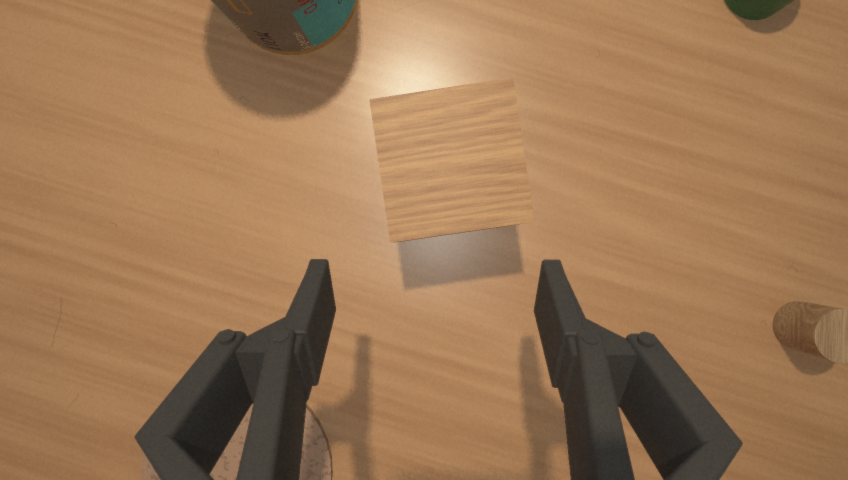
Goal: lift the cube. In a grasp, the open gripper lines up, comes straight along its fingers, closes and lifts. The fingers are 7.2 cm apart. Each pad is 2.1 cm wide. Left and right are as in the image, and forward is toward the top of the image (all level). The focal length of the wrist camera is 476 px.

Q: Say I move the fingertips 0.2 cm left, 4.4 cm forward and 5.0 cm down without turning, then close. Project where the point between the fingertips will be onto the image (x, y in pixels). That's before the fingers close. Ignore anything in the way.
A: (429, 178)

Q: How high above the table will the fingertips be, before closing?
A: 4.1 cm

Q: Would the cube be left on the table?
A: Yes.

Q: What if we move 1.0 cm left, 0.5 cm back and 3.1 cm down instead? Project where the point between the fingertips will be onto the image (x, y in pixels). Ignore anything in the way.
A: (411, 290)

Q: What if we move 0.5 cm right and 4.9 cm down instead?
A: (444, 275)

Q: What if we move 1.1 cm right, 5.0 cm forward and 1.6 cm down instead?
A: (463, 151)

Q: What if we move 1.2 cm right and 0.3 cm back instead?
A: (468, 293)
